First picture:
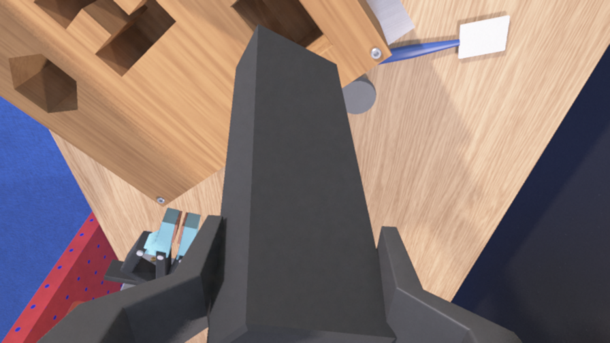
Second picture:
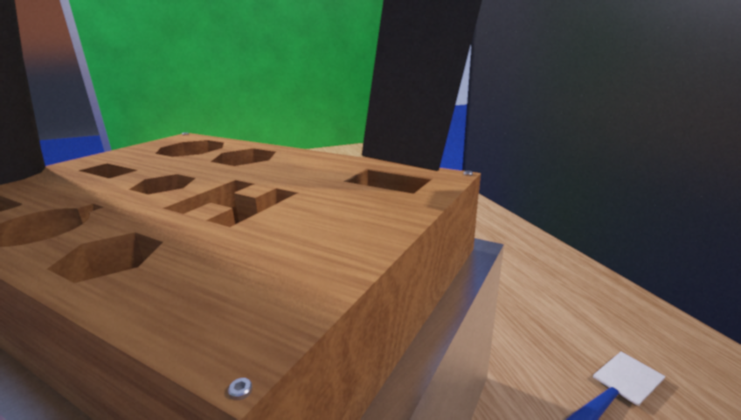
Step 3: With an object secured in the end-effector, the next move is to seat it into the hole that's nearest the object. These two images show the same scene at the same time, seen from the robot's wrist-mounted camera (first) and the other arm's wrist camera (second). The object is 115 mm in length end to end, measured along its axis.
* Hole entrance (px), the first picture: (283, 26)
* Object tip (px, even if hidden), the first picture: (286, 64)
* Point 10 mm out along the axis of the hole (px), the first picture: (281, 34)
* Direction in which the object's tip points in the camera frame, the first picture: [-0.07, -0.77, 0.63]
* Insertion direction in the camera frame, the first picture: [0.04, -0.65, 0.76]
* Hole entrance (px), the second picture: (388, 179)
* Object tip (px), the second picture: (401, 156)
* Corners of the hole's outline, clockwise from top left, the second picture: (344, 181), (367, 168), (432, 178), (413, 193)
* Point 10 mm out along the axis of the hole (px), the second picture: (388, 162)
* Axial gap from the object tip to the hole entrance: 15.8 mm
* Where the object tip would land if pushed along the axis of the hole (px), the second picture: (401, 185)
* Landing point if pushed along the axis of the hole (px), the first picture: (289, 50)
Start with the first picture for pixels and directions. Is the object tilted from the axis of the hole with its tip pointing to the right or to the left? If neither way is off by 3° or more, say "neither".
Left
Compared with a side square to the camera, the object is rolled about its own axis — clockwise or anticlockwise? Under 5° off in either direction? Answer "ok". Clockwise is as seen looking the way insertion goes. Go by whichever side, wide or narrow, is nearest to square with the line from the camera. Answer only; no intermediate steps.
Clockwise
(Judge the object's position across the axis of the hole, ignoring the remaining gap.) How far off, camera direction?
10.1 mm too far from the camera.
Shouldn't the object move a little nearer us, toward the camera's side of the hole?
Yes
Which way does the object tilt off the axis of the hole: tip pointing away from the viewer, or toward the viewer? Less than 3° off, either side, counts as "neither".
Toward
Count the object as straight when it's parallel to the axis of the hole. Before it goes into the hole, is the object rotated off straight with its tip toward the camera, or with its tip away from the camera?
It's rotated with its tip toward the camera.
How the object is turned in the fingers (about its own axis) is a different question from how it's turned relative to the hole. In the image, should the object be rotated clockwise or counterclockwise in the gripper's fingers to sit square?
counterclockwise
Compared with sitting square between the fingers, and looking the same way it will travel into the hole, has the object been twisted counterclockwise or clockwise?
clockwise
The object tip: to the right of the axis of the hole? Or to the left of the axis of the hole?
Right
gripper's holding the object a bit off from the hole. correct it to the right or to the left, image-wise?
to the left
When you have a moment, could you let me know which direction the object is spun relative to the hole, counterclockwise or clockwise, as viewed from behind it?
Counterclockwise
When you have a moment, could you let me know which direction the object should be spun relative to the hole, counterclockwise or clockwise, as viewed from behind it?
Clockwise
